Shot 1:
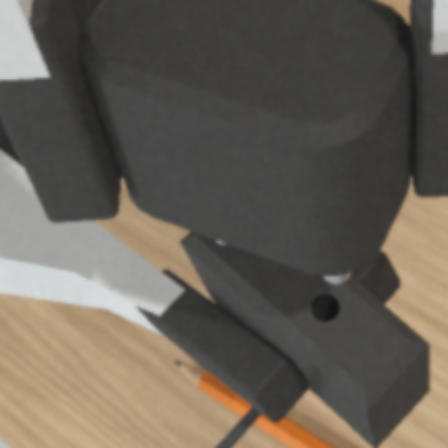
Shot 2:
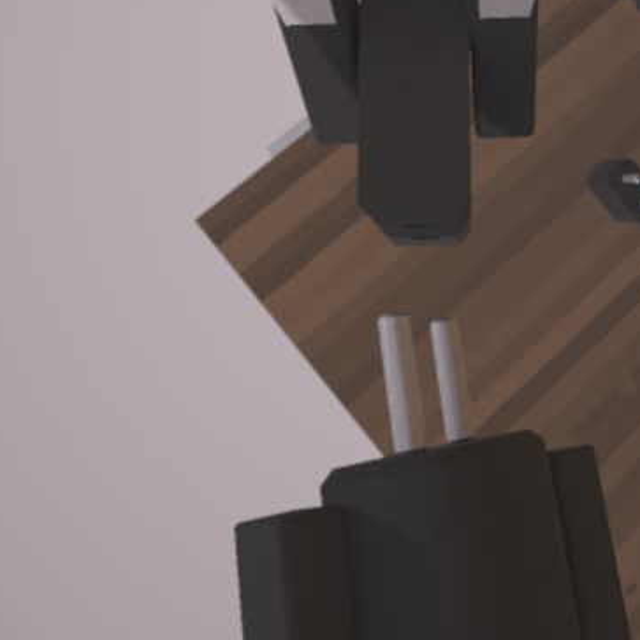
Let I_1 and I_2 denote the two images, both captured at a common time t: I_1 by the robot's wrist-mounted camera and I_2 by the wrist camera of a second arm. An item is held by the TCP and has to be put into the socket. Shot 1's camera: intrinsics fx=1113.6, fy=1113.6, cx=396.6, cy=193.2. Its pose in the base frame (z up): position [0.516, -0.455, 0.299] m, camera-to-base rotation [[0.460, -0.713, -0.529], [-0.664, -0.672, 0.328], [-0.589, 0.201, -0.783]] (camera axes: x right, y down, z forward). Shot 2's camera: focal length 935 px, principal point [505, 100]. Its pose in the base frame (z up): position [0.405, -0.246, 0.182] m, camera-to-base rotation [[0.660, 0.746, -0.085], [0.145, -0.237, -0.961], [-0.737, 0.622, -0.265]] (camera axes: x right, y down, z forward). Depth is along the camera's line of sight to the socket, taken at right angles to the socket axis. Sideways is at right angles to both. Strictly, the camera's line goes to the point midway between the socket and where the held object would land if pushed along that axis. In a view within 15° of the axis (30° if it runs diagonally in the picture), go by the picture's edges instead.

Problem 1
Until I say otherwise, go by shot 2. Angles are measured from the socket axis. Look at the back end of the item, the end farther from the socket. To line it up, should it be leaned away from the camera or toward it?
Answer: Away
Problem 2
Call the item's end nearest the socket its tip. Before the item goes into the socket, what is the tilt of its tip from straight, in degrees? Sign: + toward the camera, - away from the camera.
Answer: -6°
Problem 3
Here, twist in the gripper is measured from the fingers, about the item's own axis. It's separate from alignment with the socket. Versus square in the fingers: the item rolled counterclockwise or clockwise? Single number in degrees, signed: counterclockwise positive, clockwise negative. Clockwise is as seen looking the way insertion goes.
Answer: -27
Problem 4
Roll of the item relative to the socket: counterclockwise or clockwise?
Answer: counterclockwise
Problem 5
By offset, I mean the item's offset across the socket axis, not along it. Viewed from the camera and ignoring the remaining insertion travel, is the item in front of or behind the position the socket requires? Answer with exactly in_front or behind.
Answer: behind
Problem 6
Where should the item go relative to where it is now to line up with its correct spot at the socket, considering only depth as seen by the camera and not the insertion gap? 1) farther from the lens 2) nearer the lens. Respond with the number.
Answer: 2
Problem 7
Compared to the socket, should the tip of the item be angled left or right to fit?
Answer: Right.
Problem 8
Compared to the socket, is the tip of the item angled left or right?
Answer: Left.
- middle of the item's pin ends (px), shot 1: [281, 253]
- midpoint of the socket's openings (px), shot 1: [284, 271]
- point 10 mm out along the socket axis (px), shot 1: [277, 249]
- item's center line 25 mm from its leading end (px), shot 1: [265, 159]
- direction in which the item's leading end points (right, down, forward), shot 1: [0.00, 0.56, 0.83]
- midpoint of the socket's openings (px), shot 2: [422, 232]
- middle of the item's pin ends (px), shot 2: [419, 317]
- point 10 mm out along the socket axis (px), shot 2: [422, 299]
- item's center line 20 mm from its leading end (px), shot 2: [440, 456]
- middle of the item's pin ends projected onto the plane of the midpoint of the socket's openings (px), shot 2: [419, 233]
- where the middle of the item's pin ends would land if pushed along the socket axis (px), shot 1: [290, 281]
